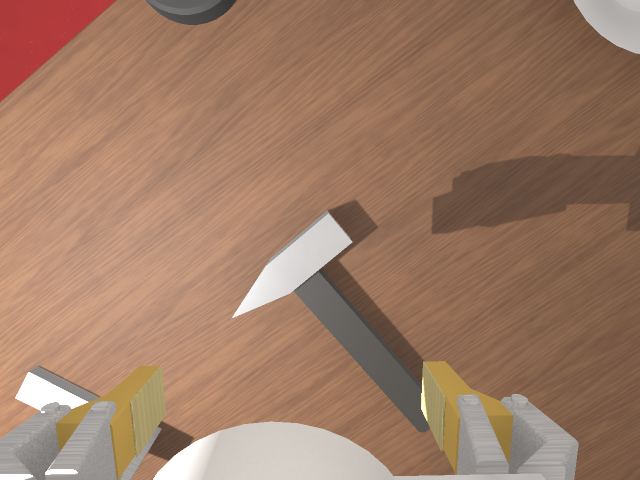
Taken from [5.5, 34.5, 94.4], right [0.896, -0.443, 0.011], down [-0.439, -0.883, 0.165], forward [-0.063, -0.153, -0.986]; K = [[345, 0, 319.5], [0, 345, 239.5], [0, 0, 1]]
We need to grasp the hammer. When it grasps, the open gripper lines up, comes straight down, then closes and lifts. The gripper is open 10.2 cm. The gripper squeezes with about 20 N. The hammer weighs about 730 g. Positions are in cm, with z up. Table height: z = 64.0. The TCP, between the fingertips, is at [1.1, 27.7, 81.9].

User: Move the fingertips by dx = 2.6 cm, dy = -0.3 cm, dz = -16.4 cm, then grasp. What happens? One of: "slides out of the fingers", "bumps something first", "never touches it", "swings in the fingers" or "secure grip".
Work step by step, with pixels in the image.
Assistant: Open fingertips: [274, 266] and [392, 265]
Their height above the table: 1.5 cm
Way in: a finger hits the hammer at [271, 261].
Answer: bumps something first
